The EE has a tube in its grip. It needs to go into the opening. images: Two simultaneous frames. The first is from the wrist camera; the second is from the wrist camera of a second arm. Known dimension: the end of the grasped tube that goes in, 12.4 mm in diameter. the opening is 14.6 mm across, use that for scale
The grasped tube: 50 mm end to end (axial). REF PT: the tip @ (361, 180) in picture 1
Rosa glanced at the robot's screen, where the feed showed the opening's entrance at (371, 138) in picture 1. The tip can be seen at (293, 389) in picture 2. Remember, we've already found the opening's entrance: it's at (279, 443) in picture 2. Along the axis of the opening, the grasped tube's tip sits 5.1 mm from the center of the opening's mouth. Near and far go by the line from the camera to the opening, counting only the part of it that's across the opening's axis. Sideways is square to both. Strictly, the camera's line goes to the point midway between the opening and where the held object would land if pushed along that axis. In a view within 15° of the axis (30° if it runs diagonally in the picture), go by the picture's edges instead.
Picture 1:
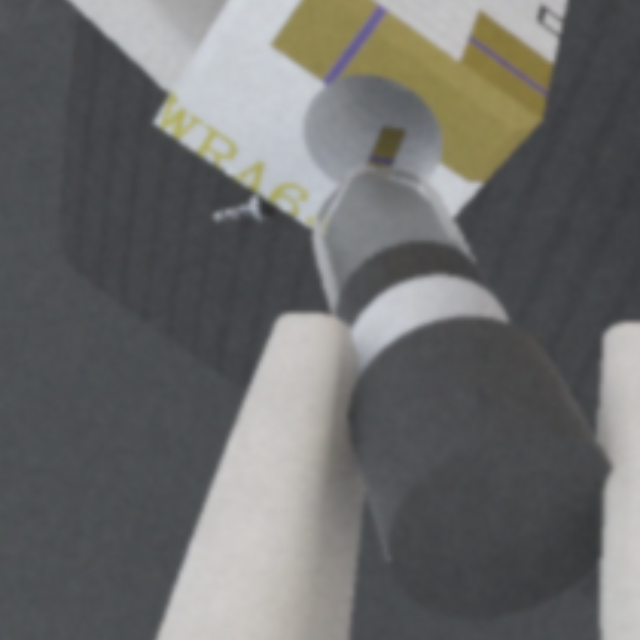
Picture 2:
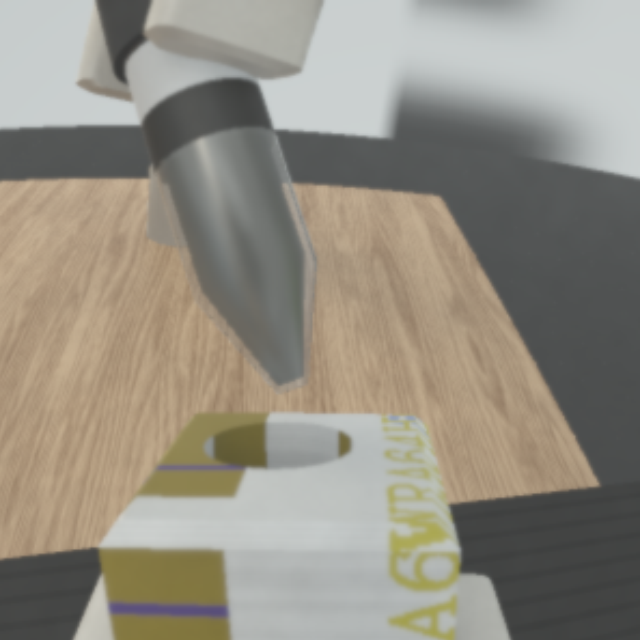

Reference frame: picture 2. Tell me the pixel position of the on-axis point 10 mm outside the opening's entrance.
(278, 341)
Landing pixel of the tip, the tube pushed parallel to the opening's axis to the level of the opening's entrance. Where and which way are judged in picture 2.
(293, 440)
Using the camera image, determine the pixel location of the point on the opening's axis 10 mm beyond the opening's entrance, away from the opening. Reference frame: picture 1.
(347, 195)
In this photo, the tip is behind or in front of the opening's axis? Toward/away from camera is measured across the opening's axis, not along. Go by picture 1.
Behind
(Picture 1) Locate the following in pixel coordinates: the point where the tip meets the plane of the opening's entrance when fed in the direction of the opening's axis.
(373, 152)
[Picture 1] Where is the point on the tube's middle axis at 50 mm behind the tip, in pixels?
(507, 528)
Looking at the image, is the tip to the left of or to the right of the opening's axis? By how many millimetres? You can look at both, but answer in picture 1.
Right, 0.7 mm
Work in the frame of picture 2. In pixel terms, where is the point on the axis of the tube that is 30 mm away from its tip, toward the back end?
(201, 111)
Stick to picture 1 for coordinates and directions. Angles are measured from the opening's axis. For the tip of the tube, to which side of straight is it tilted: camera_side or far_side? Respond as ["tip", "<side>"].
["tip", "far_side"]
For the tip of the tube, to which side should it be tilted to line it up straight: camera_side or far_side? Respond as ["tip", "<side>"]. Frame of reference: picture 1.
["tip", "camera_side"]
